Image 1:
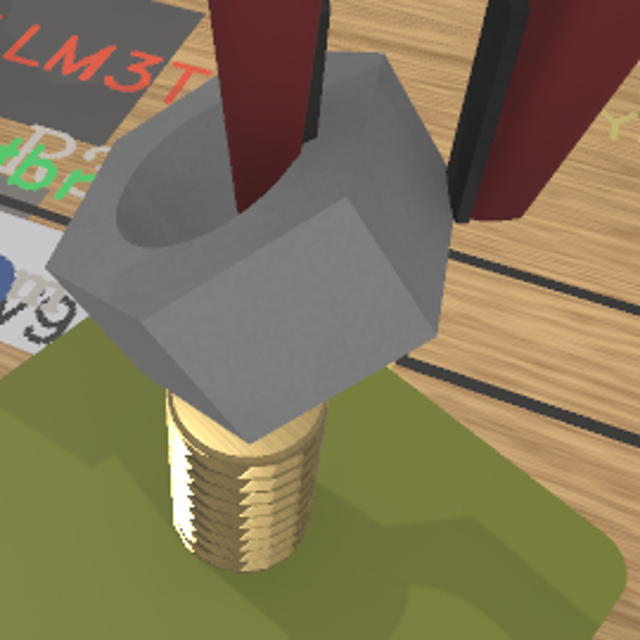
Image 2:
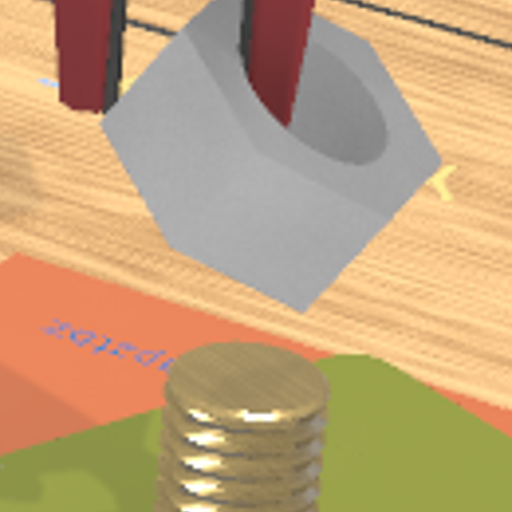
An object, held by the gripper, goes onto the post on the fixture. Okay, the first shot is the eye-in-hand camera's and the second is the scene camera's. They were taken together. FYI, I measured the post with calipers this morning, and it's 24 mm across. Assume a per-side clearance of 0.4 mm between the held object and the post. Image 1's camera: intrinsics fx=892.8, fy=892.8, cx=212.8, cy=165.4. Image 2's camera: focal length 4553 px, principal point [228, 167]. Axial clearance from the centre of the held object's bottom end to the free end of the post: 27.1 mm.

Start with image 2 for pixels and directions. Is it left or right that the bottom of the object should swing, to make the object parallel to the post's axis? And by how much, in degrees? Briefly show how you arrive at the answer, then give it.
Bottom at [229, 190]
20 mm back along its center line: [313, 97]
If it were straight, that would be at [241, 59]
The difference has a component of 74.8 px right
At about 7.27 px/mm, that's 74.8 / 7.27 = 10.3 mm
Its tail end leans asin(10.3 / 20) = 31° that way, so its bottom points left
So: Right, 31°

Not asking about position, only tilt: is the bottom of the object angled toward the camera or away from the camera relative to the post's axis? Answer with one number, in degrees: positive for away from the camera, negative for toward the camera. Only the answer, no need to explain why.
11

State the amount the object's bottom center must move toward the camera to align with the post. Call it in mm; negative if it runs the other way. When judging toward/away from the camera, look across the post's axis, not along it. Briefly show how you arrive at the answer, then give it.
Image 2: bottom at [229, 190], post at [248, 376]
Image 1: bottom at [298, 284], post at [247, 387]
Let g be the gap along the axis, d the offset away from image 2's camera, and s the offset to the right in image 2
s ≈ -5.2 mm
In image 2 it looks 25.6 mm out along the axis: 0.89 g + 0.46 d = 25.6
In image 1 it looks 12.4 mm out along the axis: 0.54 g - 0.84 d - 0.09 s = 12.4
Solving: g = 27.1 mm, d = 3.2 mm
So: 3.2
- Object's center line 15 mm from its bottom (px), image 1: [234, 197]
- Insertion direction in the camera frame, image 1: [0.00, 0.73, 0.69]
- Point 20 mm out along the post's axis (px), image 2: [260, 249]
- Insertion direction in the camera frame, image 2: [-0.08, 0.91, 0.42]
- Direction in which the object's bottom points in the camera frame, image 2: [-0.58, 0.64, 0.51]
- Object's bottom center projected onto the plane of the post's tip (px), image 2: [213, 362]
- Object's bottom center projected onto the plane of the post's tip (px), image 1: [285, 406]

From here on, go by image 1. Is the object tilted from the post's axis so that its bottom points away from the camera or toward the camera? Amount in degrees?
Toward, 6°

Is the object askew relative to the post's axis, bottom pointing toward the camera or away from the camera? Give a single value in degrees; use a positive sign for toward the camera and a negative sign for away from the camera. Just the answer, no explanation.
6
